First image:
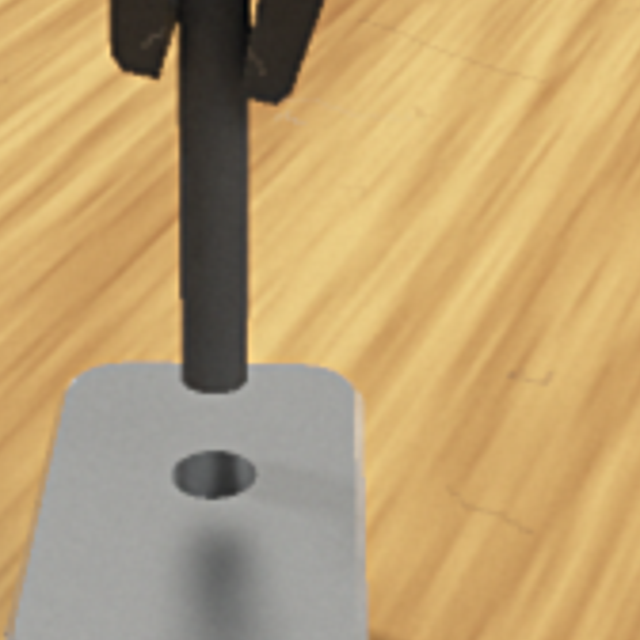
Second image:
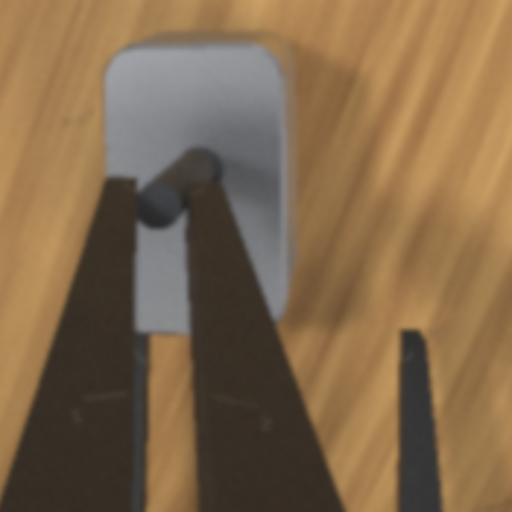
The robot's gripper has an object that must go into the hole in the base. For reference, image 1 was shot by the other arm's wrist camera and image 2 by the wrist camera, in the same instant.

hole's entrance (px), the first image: (213, 474)
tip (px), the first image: (214, 378)
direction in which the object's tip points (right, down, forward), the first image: [-0.01, 0.88, 0.48]
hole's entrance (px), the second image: (199, 170)
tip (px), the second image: (192, 171)
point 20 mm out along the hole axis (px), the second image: (176, 200)
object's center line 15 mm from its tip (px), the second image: (176, 187)
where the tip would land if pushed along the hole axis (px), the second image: (200, 161)
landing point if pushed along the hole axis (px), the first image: (216, 465)
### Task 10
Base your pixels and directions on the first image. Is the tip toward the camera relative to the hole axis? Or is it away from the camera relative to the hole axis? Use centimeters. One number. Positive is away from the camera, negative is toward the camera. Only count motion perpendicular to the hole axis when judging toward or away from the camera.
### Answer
+0.1
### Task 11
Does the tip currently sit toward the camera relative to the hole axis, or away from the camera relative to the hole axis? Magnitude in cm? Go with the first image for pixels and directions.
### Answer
0.1 cm away
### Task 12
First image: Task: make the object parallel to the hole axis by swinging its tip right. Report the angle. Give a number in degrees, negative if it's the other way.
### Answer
+1.2
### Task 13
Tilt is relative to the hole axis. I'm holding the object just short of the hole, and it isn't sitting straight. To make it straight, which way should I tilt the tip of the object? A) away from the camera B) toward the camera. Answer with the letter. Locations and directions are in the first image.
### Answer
A
